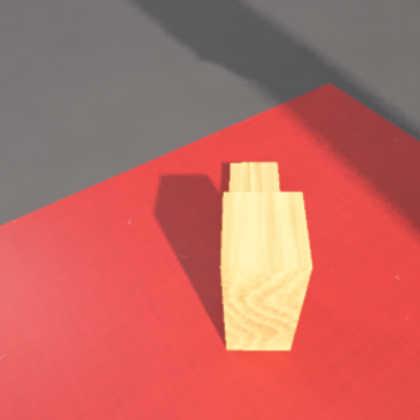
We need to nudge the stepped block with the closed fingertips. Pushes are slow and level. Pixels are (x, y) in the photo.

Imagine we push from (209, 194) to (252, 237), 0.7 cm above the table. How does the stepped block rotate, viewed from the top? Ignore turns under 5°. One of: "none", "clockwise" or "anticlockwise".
clockwise
